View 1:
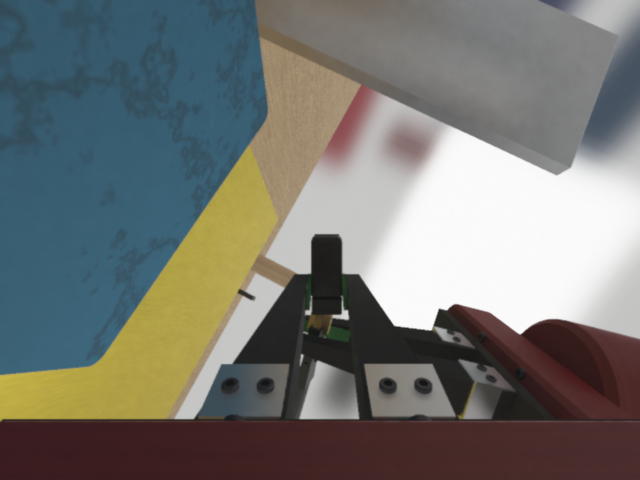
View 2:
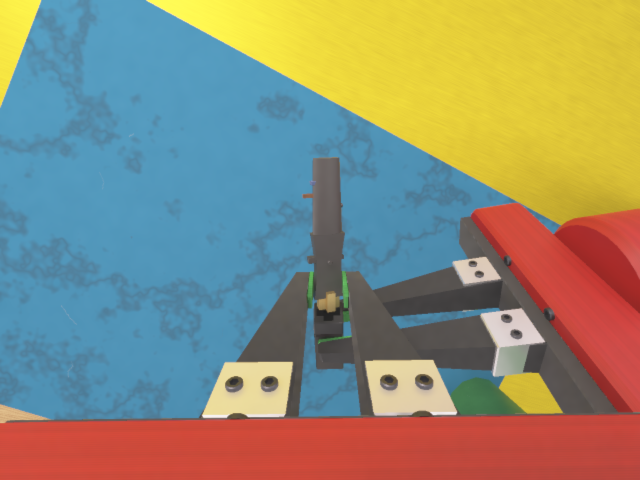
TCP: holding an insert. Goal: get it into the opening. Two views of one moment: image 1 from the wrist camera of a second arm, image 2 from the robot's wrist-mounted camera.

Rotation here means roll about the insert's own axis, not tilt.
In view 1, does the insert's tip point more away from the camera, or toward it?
Toward
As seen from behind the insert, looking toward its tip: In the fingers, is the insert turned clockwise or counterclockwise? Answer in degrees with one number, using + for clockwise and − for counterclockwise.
-17
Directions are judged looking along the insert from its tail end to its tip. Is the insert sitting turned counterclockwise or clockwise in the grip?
Counterclockwise
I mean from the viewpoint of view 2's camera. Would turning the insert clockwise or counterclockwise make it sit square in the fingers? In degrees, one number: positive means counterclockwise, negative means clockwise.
-17
